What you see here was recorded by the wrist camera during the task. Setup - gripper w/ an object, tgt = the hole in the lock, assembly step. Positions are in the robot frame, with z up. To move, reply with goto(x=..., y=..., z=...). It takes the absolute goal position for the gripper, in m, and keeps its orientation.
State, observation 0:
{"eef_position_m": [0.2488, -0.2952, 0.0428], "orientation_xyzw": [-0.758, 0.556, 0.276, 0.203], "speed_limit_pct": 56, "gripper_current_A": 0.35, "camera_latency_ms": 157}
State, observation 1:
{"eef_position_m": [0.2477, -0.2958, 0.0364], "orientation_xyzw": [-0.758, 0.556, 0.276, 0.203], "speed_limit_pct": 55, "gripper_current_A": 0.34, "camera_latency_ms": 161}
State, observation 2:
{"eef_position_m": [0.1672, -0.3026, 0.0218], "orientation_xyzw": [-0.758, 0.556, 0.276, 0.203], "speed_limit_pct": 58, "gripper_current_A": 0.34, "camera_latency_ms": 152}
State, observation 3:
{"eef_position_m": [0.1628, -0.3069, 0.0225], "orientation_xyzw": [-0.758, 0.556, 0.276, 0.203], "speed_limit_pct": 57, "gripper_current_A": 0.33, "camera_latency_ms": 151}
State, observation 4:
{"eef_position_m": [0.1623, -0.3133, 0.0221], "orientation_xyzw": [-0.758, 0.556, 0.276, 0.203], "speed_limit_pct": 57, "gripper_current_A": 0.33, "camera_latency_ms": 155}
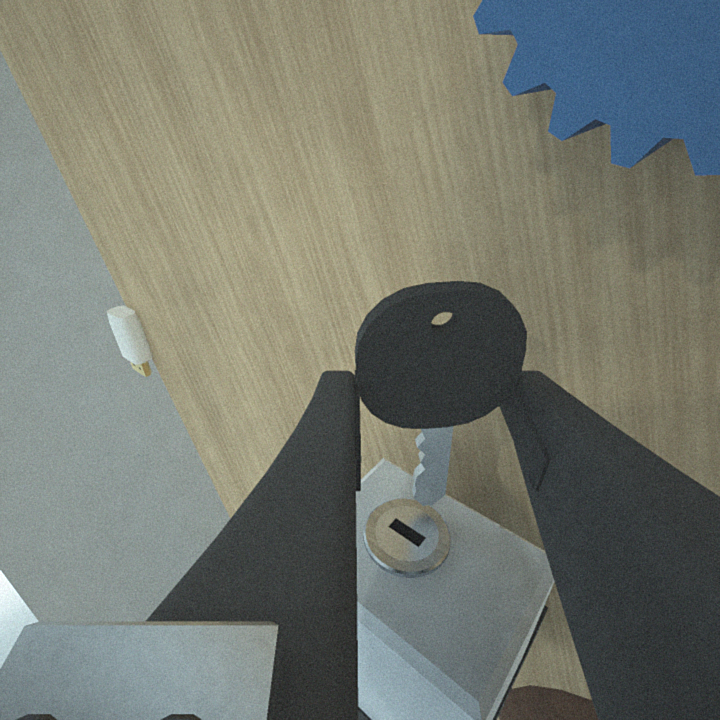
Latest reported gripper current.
0.33 A

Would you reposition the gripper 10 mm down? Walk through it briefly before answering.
Now at [0.1623, -0.3133, 0.0221]
Move by [0.0000, 0.0000, -0.0100]
x: 0.1623 + 0.0000 = 0.1623
y: -0.3133 + 0.0000 = -0.3133
z: 0.0221 - 0.0100 = 0.0121
Final answer: goto(x=0.1623, y=-0.3133, z=0.0121)

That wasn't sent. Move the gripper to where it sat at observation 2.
goto(x=0.1672, y=-0.3026, z=0.0218)
